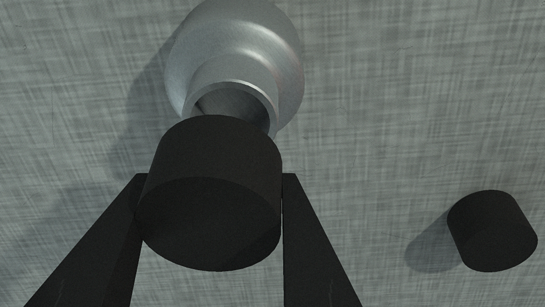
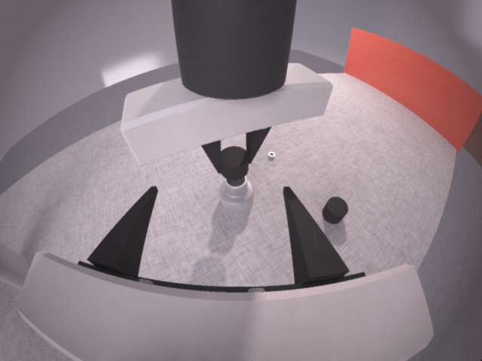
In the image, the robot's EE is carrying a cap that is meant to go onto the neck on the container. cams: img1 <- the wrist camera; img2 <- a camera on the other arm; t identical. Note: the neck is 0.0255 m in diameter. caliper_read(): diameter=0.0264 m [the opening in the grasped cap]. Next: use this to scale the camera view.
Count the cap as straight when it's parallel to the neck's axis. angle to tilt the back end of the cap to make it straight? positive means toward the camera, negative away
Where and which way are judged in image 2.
-4.0°
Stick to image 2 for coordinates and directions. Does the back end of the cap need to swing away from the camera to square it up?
Yes
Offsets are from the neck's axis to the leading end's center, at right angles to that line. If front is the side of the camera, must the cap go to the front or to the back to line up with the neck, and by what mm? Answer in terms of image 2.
To the back, 0.8 mm.
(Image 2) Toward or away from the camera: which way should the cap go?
Away from the camera
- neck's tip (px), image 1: (230, 123)
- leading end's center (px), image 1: (219, 164)
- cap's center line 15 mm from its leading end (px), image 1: (211, 213)
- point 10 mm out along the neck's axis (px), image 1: (227, 146)
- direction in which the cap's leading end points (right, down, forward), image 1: [0.03, -0.66, 0.75]
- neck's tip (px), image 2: (235, 179)
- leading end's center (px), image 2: (234, 169)
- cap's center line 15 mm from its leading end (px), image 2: (233, 159)
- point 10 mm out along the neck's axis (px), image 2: (235, 173)
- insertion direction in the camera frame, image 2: [0.02, 0.65, 0.76]
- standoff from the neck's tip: 16.8 mm
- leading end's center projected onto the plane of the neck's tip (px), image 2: (234, 179)
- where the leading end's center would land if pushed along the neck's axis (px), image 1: (225, 124)
